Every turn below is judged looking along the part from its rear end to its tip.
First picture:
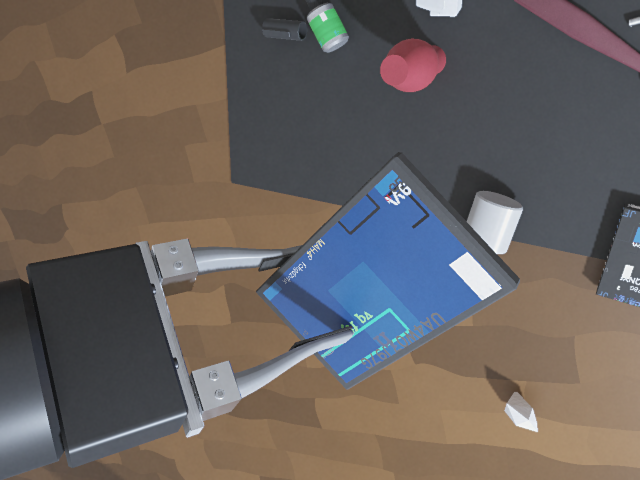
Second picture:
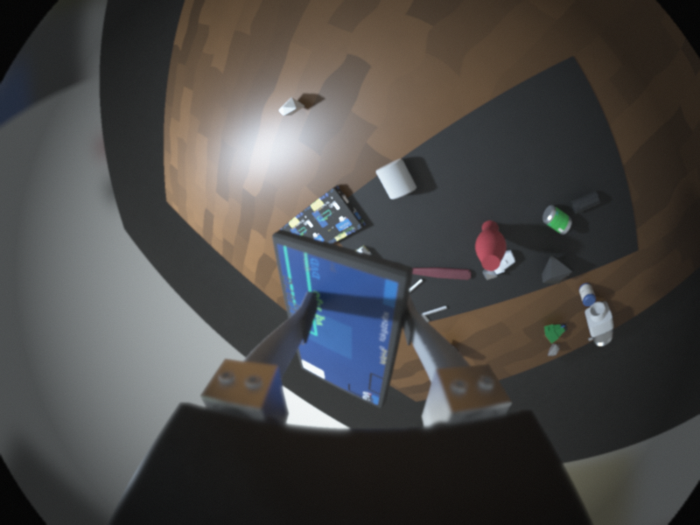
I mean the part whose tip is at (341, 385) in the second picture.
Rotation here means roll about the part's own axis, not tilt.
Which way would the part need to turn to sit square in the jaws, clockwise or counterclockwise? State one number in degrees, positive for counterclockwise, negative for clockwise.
28
